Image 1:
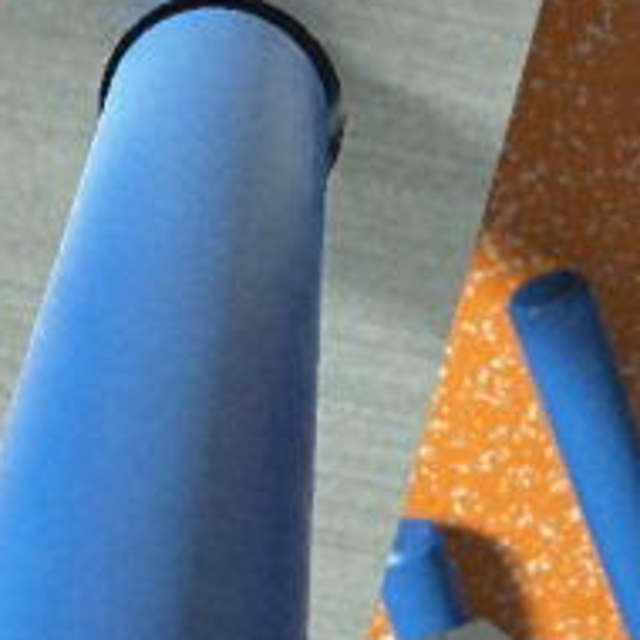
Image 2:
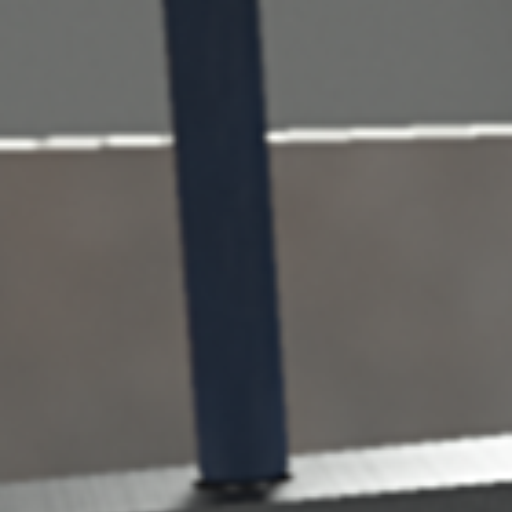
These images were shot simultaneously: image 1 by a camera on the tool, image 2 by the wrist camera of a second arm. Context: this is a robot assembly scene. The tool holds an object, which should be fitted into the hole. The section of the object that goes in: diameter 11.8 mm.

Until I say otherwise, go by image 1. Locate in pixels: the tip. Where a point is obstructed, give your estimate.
x=219, y=112

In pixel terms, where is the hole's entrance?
x=222, y=116

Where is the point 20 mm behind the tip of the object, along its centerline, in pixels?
x=193, y=262

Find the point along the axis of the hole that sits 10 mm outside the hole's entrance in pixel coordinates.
x=209, y=185

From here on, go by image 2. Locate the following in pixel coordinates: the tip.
x=244, y=478

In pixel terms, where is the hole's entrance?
x=242, y=480

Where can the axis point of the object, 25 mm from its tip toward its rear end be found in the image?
x=230, y=278

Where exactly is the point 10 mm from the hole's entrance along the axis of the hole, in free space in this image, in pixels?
x=237, y=401

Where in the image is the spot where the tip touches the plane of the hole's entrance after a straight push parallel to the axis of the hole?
x=244, y=479

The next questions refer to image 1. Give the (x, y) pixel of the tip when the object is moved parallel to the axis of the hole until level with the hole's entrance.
x=219, y=111

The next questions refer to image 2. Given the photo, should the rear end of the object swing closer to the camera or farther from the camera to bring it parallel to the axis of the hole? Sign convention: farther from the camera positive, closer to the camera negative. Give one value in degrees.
0

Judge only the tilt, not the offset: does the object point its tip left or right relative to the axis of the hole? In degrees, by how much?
0 degrees

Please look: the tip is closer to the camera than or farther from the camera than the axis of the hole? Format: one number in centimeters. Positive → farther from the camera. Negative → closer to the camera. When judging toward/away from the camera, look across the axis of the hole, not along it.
0.02

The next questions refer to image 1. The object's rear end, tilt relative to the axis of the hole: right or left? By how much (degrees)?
0 degrees
